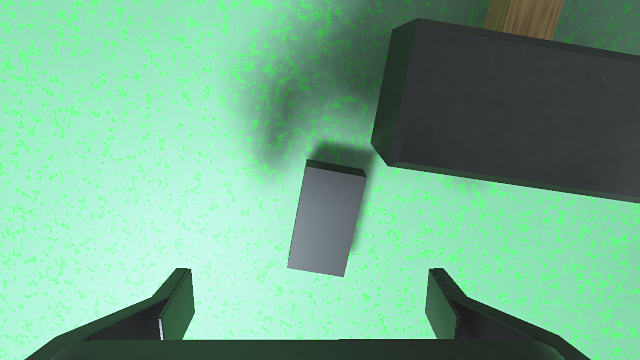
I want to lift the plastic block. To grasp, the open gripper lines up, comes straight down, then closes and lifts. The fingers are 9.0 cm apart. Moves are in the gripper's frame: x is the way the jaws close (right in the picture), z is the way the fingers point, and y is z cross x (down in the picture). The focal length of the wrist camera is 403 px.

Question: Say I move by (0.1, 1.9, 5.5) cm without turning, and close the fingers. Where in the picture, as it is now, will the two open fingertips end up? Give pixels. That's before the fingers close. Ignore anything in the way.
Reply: (228, 266) and (397, 266)

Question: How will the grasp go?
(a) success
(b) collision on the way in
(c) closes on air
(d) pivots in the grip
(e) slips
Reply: a
